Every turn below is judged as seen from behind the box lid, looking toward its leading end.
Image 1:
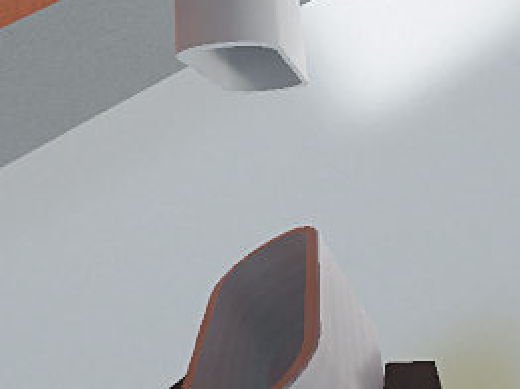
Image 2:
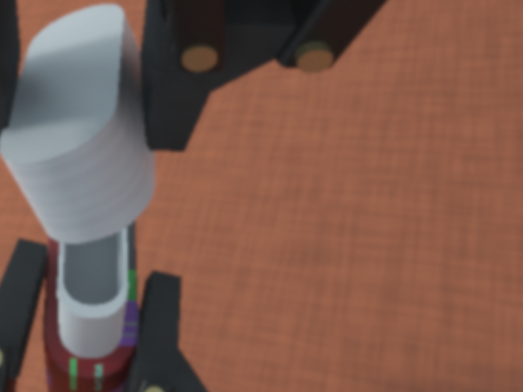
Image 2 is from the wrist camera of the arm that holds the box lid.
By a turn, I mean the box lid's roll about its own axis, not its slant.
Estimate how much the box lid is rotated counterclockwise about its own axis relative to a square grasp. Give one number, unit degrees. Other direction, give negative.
-4
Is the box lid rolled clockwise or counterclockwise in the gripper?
Clockwise
